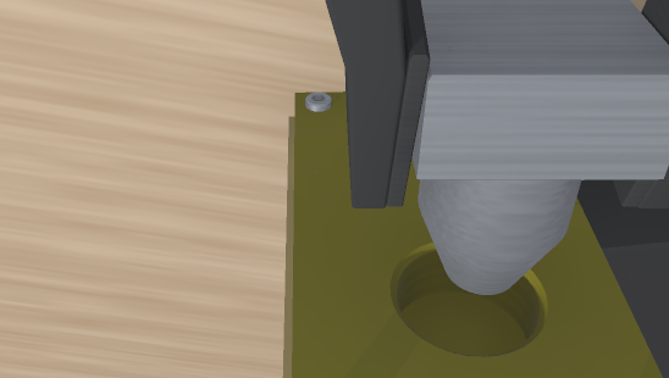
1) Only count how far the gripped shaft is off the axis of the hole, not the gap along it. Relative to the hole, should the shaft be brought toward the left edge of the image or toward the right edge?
It should be brought toward the left edge.
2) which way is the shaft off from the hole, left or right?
right
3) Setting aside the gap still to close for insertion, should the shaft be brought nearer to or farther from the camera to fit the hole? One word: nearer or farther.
nearer
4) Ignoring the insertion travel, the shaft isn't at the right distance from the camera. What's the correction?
Bring it closer to the camera.
